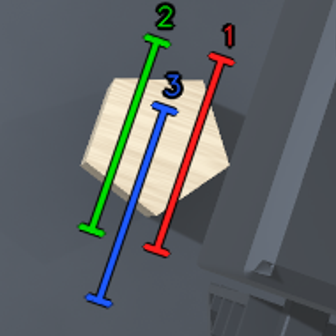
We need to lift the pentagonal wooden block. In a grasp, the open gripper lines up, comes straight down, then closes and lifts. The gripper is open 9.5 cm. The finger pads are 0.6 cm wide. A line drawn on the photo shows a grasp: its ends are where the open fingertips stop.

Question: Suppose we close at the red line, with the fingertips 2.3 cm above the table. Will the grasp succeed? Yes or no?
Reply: No
